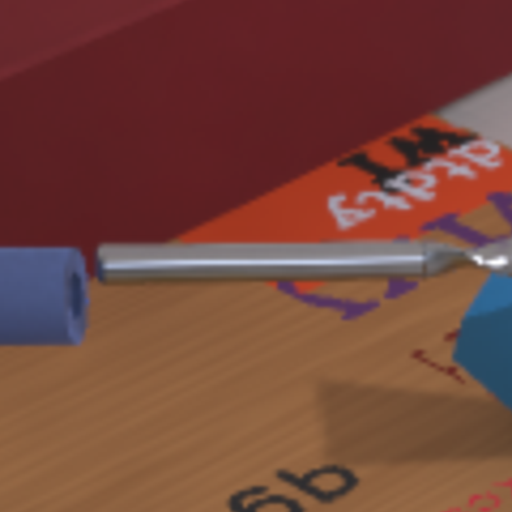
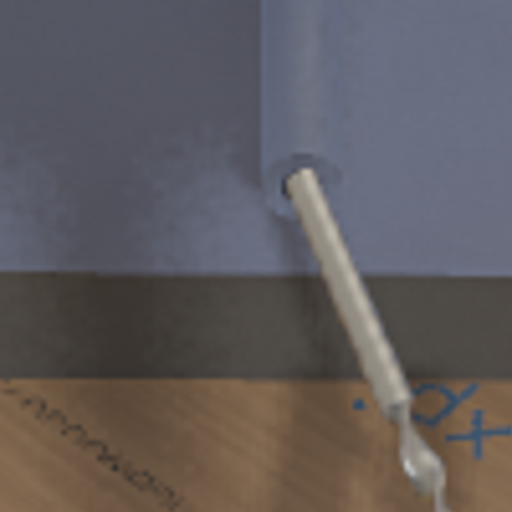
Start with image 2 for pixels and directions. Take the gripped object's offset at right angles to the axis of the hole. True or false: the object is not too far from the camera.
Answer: True
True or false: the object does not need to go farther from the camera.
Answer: False
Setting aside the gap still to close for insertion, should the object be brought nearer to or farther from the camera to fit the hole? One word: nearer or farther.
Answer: farther
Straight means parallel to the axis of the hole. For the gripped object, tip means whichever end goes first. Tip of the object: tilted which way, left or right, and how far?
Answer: 18° to the left
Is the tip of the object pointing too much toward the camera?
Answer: Yes
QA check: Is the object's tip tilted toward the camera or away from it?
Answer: The tip is tilted 11° toward the camera.
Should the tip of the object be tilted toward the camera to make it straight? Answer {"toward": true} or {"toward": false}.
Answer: {"toward": false}
